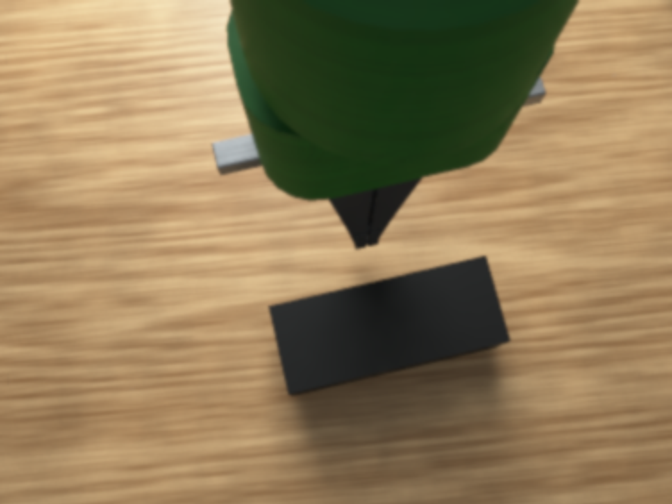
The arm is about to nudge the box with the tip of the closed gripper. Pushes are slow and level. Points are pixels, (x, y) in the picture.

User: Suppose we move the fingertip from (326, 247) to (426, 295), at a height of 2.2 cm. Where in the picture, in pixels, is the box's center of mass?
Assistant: (386, 328)

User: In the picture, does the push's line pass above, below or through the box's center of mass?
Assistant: Above it

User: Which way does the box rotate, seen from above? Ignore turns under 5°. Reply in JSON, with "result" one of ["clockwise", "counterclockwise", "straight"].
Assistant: {"result": "clockwise"}
